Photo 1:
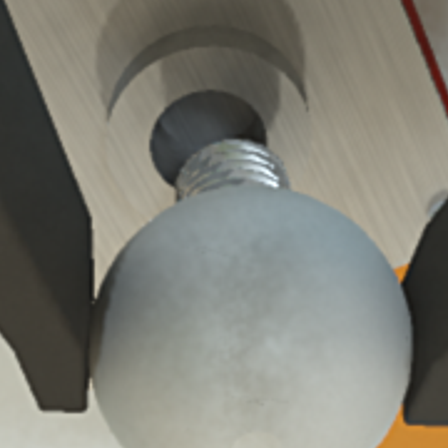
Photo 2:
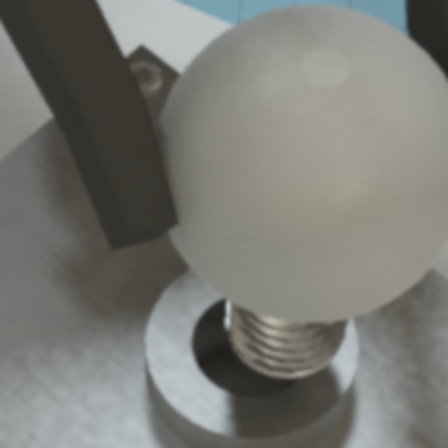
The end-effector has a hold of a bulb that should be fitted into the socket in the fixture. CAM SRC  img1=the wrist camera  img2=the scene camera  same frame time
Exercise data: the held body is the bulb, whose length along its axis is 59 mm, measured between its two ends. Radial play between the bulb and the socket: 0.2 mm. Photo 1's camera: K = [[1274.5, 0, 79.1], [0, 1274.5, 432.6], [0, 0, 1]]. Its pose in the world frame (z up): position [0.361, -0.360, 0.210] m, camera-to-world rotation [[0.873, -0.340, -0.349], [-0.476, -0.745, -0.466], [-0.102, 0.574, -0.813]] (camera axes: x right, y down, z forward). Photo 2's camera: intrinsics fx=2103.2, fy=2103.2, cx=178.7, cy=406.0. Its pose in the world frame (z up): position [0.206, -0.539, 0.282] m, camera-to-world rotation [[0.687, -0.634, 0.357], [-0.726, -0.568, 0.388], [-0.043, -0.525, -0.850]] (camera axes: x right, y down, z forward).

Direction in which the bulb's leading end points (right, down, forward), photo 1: [0.05, -0.64, 0.77]
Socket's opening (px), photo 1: (208, 145)
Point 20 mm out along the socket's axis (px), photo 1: (210, 212)
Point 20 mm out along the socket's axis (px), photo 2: (259, 269)
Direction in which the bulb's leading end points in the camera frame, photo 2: [-0.03, 0.48, 0.88]
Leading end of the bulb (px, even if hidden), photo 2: (285, 328)
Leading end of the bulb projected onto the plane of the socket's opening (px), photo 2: (282, 355)
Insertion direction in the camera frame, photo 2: [-0.02, 0.48, 0.88]
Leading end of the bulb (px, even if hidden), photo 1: (232, 189)
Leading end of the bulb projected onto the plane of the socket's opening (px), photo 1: (230, 165)
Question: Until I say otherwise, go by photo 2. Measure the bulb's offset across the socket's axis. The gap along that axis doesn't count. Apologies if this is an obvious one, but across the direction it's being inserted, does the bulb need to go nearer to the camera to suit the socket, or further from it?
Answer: further
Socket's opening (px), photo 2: (251, 344)
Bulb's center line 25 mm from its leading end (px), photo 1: (241, 283)
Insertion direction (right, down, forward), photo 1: [0.06, -0.63, 0.77]
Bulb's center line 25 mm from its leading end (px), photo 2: (300, 229)
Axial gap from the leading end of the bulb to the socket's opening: 7.6 mm
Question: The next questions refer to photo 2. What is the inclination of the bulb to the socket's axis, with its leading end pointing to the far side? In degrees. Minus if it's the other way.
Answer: 0
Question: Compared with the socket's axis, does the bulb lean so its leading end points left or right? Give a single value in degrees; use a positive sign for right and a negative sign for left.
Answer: -1
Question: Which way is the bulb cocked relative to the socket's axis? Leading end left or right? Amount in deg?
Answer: 1 degree left
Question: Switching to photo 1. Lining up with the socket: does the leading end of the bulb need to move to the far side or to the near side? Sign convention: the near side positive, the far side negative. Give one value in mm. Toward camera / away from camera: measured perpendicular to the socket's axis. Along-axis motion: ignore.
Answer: +3.5
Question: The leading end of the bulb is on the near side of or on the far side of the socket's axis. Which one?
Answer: Far side
